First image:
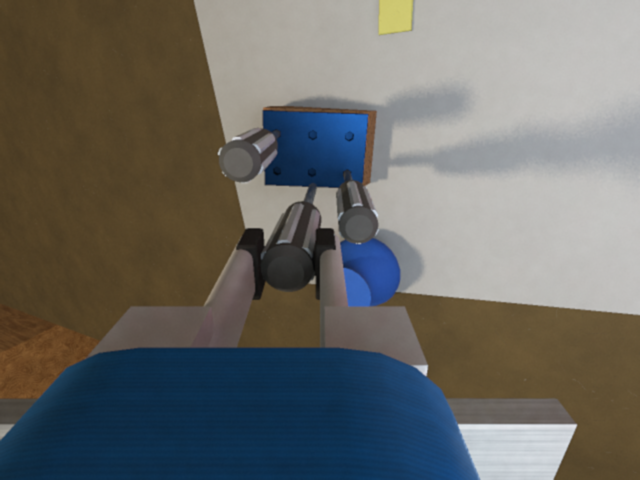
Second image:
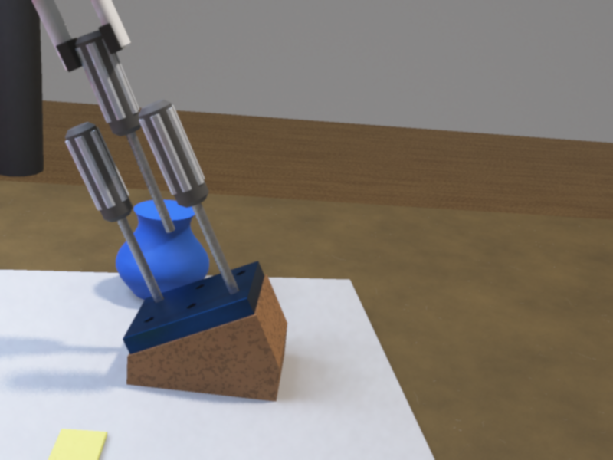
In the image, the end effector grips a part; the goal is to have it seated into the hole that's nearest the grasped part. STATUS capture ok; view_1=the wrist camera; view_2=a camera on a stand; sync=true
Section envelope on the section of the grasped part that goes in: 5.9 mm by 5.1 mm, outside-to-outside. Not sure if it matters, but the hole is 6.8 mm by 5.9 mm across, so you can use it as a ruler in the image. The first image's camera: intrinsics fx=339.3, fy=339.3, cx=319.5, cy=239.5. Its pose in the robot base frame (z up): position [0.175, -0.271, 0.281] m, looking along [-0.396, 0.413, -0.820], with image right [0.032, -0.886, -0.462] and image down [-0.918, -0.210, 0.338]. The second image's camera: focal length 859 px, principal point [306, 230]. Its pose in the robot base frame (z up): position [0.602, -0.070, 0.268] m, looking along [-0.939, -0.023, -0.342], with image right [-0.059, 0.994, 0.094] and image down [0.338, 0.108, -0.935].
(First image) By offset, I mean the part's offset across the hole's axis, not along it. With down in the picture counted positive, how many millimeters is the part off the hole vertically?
1.4 mm
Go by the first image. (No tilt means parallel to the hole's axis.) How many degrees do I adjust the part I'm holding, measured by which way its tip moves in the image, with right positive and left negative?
-2°
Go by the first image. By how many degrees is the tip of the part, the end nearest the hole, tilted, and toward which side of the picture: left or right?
2° to the right
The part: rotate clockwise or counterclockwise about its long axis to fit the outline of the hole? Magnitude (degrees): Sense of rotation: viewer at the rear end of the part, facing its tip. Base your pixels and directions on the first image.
Unclear from this view: probably between 27° clockwise and 5° counterclockwise. A closer look or another angle would help.
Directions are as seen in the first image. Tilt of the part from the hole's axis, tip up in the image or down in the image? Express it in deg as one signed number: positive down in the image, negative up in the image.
1
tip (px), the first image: [313, 186]
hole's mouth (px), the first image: [312, 172]
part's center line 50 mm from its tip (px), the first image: [306, 208]
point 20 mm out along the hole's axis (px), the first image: [310, 178]
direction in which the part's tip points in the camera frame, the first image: [0.06, -0.39, 0.92]
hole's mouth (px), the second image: [199, 286]
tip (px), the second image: [171, 231]
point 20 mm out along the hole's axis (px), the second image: [186, 258]
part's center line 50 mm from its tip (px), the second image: [139, 155]
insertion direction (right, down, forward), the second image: [0.35, 0.89, 0.30]
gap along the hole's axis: 39.0 mm
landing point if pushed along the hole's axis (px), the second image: [196, 286]
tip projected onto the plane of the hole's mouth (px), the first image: [315, 174]
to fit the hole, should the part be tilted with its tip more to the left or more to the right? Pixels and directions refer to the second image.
right
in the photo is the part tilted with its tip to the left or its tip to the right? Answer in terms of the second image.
left
